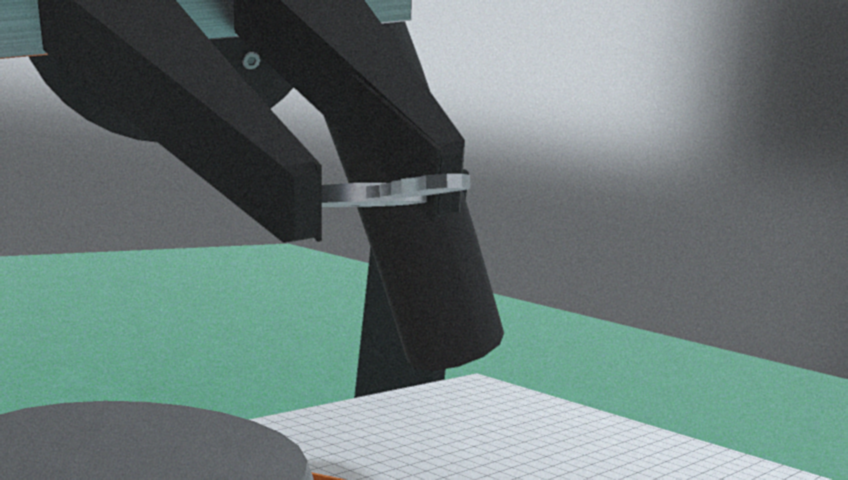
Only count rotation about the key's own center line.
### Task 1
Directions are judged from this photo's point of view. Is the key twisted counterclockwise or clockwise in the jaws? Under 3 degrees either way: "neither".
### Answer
clockwise

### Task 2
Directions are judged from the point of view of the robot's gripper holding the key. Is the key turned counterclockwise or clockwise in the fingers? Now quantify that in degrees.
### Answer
8 degrees counterclockwise
